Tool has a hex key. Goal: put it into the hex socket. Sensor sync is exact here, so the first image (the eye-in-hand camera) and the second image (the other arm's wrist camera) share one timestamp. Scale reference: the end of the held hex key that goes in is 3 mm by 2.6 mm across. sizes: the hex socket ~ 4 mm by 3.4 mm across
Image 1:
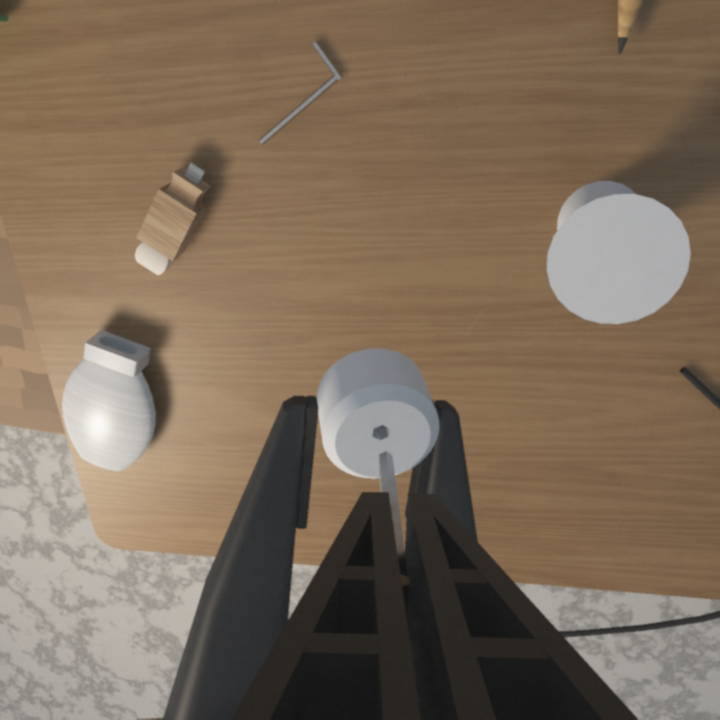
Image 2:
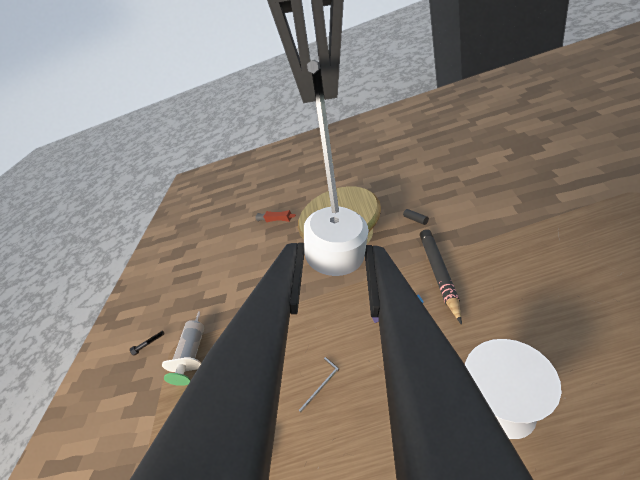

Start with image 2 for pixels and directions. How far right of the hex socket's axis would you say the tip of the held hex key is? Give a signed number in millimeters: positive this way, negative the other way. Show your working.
Tip at (335, 211), hex socket at (334, 220)
Gap along the axis ≈ 5.7 mm
Pushed straight in, it lands at (334, 223)
Its miss has a component of 0.7 px right
Scale that way ≈ 2.67 px/mm
Offset = 0.7 / 2.67 = 0.3 mm
Answer: +0.3
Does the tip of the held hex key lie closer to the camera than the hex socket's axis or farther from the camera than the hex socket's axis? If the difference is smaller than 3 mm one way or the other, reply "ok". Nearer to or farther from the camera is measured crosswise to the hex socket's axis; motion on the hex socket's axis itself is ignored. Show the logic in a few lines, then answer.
Image 2: tip at (335, 211), hex socket at (334, 220)
Image 1: tip at (385, 457), hex socket at (381, 432)
Let g be the gap along the axis, d the offset away from image 2's camera, and s the offset to the right in image 2
s ≈ 0.2 mm
In image 2 it looks 3.0 mm out along the axis: 0.74 g + 0.68 d = 3.0
In image 1 it looks 5.0 mm out along the axis: 0.63 g - 0.72 d + 0.29 s = 5.0
Solving: g = 5.7 mm, d = -1.8 mm
Answer: ok
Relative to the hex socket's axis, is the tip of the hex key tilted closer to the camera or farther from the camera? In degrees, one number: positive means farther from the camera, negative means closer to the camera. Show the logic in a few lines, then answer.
If it were straight, the hex key would be seen about 49° from end-on
It's seen about 67° from end-on
Its tail end leans 67 - 49 = 18° farther from the camera, so its tip points closer to the camera
Answer: -18
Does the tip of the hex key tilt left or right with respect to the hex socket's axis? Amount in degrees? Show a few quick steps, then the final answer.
Tip at (335, 211)
30 mm back along its center line: (323, 126)
If it were straight, that would be at (339, 135)
The difference has a component of 17.2 px left
At about 3.25 px/mm, that's 17.2 / 3.25 = 5.3 mm
Its tail end leans asin(5.3 / 30) = 10° that way, so its tip points right
Answer: Right, 10 deg
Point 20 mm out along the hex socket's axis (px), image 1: (399, 501)
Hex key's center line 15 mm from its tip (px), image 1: (388, 489)
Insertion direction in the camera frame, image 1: [-0.13, -0.53, 0.84]
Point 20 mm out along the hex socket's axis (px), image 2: (336, 175)
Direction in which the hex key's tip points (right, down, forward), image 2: [0.15, 0.87, 0.46]
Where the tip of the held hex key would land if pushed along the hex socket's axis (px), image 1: (380, 439)
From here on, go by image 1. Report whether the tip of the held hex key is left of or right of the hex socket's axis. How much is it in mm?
Left, 0.4 mm
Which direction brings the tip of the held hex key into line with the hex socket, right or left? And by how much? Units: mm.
Right, 0.4 mm
